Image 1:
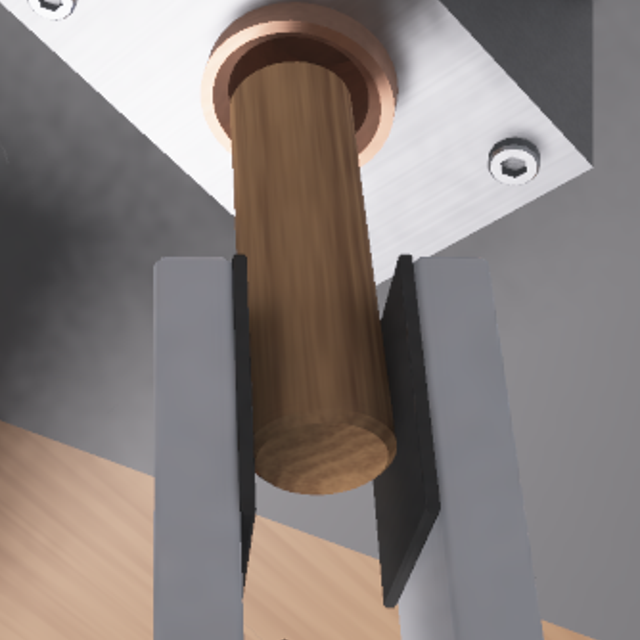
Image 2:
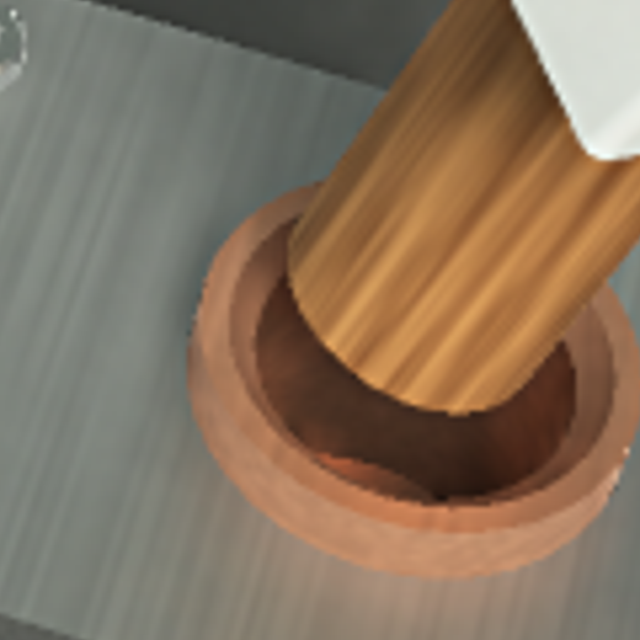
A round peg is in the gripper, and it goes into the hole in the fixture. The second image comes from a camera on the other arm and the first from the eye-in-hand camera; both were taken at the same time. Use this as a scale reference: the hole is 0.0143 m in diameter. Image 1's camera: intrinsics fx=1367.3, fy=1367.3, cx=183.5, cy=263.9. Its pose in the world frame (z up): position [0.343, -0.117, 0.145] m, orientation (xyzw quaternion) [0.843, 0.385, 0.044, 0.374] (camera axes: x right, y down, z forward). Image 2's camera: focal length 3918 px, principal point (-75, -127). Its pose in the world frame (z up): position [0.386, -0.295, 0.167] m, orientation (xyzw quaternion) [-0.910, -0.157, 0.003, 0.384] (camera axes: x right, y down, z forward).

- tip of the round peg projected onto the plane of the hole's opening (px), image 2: (399, 328)
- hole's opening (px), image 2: (422, 346)
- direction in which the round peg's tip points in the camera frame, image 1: [-0.01, -0.76, 0.65]
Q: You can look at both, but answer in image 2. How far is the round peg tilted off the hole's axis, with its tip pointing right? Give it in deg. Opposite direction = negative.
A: -13
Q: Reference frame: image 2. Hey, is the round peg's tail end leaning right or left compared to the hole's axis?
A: right
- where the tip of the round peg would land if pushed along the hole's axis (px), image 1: (292, 94)
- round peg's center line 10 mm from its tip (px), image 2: (511, 166)
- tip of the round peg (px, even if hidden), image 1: (289, 103)
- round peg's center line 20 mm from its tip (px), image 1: (303, 256)
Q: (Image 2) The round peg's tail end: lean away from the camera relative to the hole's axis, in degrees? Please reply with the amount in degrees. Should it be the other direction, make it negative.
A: +5
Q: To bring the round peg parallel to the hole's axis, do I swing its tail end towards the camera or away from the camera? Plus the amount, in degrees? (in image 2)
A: 5 degrees towards
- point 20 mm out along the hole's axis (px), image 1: (260, 235)
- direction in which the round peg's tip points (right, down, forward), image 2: [-0.36, 0.66, 0.66]
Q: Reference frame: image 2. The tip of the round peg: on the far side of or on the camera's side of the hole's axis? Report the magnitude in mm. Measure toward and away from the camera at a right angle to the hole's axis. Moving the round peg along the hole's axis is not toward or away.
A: 1 mm to the far side
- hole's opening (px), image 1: (295, 105)
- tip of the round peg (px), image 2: (405, 307)
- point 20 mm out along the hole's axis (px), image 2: (525, 36)
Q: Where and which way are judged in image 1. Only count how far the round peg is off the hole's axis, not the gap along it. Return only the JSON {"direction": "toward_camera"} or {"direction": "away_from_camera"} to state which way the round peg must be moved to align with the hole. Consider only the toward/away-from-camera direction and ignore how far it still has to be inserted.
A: {"direction": "away_from_camera"}
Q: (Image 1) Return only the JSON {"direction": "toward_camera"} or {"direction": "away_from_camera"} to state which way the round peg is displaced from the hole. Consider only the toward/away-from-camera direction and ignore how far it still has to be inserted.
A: {"direction": "toward_camera"}
